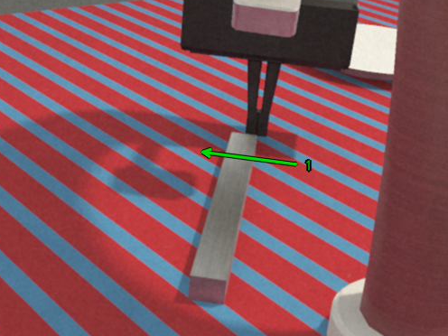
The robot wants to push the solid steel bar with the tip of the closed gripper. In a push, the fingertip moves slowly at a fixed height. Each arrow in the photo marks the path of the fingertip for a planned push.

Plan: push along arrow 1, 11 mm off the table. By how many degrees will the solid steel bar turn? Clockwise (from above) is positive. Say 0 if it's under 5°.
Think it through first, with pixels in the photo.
The push goes from (295, 164) to (202, 152).
In the photo, it goes mostly left.
The center of mass is at (228, 203).
The push's line passes above the center of mass.
Pushing left, above the center of mass, turns it counterclockwise.
Answer: -21
